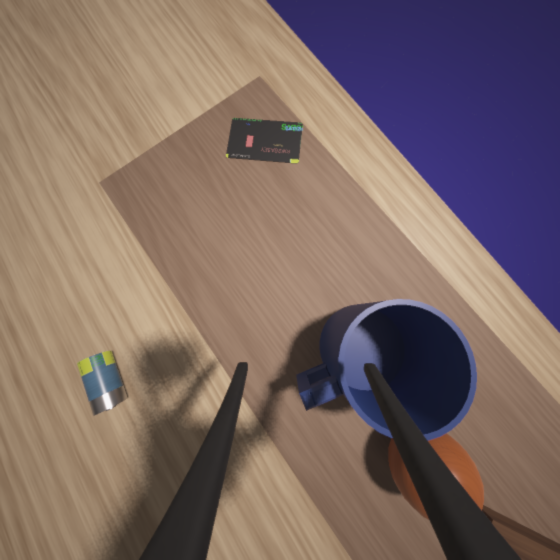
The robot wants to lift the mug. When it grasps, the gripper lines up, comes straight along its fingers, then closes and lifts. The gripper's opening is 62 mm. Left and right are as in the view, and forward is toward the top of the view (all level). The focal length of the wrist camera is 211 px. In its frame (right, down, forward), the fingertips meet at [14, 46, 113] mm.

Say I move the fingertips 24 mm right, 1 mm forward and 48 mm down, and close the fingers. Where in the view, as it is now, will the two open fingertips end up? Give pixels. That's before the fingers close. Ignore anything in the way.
[290, 349] and [372, 349]

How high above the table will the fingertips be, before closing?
53 mm

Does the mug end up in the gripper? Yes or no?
Yes

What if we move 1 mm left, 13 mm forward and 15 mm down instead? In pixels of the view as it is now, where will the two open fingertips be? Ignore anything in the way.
[251, 337] and [352, 337]

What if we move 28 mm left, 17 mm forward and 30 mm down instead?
[216, 329] and [304, 329]

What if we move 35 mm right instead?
[312, 366] and [430, 367]

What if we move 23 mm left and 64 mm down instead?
[234, 346] and [308, 347]

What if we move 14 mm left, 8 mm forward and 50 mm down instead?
[242, 338] and [321, 339]

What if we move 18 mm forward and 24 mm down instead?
[255, 328] and [348, 329]

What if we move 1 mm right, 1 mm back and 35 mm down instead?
[257, 355] and [346, 356]

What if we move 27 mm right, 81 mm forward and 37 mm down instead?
[293, 243] and [375, 243]
